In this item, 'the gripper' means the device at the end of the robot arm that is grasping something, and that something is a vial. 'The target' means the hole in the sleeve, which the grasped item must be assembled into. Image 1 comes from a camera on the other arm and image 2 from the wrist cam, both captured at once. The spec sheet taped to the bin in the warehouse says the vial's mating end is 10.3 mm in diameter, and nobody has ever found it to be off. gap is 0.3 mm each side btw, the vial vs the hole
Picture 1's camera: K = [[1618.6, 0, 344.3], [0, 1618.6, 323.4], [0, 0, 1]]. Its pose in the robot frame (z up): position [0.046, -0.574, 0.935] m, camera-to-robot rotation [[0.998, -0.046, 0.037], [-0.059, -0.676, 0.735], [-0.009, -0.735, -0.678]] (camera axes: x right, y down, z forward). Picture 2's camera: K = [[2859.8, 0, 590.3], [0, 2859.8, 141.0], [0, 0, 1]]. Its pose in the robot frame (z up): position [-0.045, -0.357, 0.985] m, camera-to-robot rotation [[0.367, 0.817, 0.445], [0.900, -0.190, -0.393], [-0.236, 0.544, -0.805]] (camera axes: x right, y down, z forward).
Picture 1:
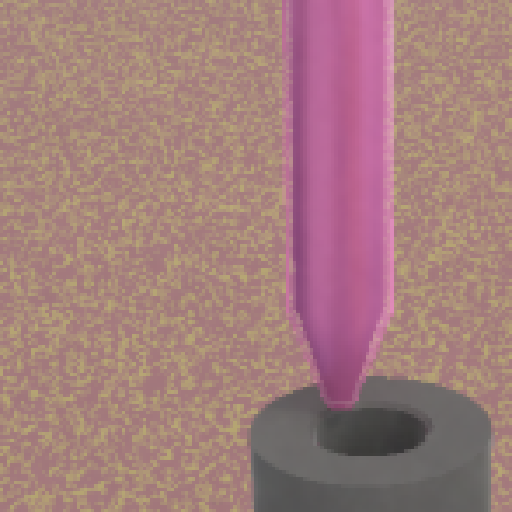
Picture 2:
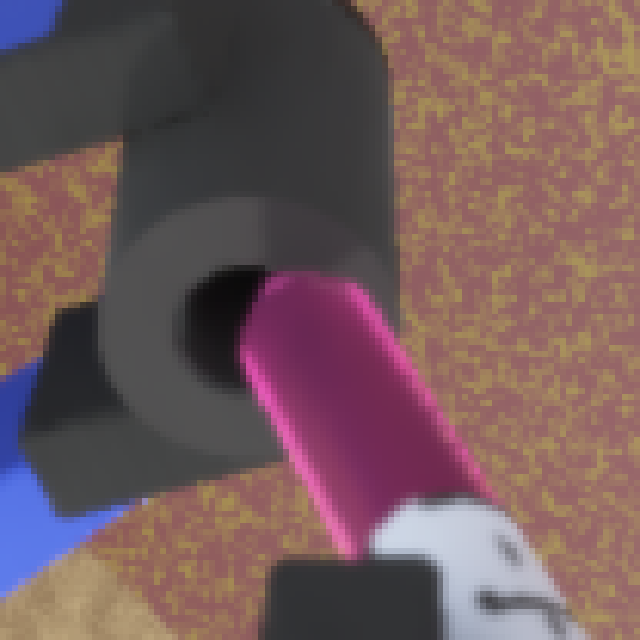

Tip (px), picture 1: (340, 407)
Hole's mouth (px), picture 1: (370, 427)
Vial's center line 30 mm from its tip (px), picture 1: (337, 93)
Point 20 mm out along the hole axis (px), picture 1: (365, 228)
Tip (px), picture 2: (281, 287)
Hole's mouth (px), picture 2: (250, 330)
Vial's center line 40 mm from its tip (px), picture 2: (432, 548)
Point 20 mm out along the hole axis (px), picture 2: (243, 476)
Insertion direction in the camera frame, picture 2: [-0.08, -0.45, 0.89]
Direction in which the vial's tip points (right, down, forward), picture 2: [-0.33, -0.37, 0.87]
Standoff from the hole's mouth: 0.5 mm
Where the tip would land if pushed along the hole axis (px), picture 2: (281, 284)
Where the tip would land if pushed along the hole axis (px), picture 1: (340, 411)

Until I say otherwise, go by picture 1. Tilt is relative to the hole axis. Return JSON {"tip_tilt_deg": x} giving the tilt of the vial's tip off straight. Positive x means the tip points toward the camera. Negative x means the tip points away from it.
{"tip_tilt_deg": 15}

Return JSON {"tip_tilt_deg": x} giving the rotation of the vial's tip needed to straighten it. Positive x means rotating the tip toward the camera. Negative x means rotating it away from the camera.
{"tip_tilt_deg": -15}

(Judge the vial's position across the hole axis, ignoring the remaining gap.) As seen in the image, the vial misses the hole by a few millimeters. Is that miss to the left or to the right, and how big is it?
To the left, 2.8 mm

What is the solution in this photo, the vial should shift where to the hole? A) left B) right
B

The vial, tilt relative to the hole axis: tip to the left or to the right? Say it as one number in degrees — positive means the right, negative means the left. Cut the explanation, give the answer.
-1

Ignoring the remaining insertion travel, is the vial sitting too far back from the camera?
Yes.

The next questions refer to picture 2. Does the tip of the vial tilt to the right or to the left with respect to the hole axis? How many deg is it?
Left, 14°

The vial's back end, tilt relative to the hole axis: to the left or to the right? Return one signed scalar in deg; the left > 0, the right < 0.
-14
